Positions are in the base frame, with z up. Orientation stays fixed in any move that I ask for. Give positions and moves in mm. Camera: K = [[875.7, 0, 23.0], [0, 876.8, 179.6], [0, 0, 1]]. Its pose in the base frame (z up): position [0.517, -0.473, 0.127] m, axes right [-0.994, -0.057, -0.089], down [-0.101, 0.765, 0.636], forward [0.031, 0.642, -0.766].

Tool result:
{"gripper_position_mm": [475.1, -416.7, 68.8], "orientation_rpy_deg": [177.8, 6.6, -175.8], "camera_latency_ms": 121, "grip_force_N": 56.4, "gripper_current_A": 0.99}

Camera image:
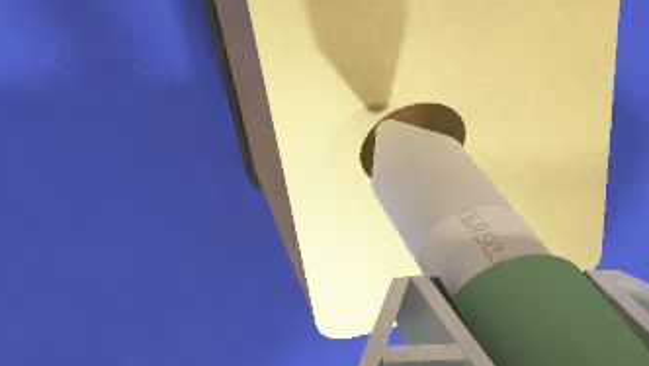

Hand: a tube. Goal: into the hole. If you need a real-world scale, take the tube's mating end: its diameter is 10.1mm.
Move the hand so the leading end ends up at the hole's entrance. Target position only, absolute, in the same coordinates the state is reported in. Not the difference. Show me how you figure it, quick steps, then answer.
Now at [475.1, -416.7, 68.8]
Move by [-4.7, 3.7, -2.3]
x: 475.1 - 4.7 = 470.4
y: -416.7 + 3.7 = -413.0
z: 68.8 - 2.3 = 66.5
Final answer: [470.4, -413.0, 66.5]

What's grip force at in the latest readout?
56.4 N

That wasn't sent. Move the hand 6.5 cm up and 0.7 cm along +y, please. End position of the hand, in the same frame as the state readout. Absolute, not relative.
[475.1, -409.7, 133.8]
